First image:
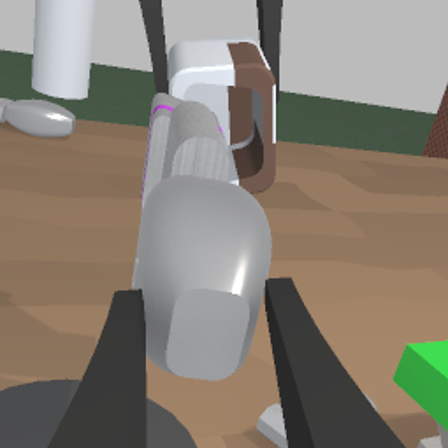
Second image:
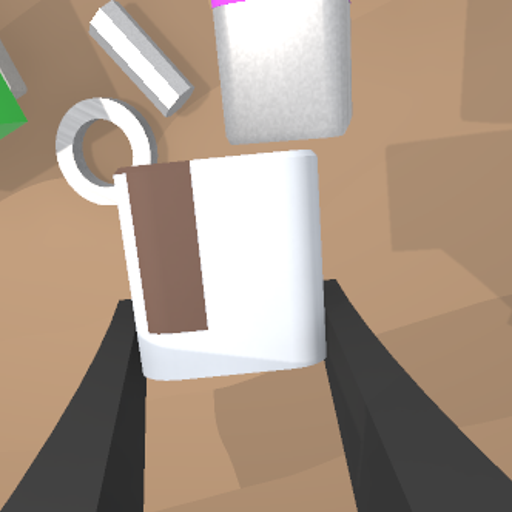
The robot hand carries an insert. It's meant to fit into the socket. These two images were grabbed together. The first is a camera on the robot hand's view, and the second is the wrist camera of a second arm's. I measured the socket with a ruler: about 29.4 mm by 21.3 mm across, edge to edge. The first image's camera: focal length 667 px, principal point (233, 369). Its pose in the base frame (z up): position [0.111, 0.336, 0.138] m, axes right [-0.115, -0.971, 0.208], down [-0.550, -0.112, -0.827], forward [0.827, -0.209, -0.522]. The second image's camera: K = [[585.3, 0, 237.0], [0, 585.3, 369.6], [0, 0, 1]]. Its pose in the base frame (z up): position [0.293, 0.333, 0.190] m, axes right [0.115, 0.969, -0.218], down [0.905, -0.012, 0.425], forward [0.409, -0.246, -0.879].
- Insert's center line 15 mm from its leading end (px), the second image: (286, 26)

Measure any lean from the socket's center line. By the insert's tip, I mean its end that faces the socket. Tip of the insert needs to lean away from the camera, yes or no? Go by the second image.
No

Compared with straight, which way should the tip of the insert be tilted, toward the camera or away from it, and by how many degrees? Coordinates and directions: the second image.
Toward the camera, 7°
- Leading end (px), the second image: (292, 133)
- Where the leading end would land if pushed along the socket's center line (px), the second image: (294, 153)
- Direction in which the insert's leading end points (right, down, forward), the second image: [0.10, 0.90, 0.43]
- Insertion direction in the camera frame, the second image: [0.09, 0.94, 0.32]
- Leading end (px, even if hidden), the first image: (179, 146)
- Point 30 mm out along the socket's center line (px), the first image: (235, 180)
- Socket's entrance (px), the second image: (214, 161)
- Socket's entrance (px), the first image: (225, 136)
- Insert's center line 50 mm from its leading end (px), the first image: (188, 204)

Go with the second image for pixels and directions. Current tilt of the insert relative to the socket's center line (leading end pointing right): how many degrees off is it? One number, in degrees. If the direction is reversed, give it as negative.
1

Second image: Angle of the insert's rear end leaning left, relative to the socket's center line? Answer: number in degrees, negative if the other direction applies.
1

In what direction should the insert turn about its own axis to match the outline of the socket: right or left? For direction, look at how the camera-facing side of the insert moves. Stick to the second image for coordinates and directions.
Right
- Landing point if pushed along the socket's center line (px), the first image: (179, 142)

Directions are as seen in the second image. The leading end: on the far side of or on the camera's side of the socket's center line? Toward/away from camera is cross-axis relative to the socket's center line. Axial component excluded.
Far side

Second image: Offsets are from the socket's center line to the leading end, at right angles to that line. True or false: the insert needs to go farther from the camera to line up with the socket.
False

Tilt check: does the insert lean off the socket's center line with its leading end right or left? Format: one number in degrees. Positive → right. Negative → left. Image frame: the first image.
-2
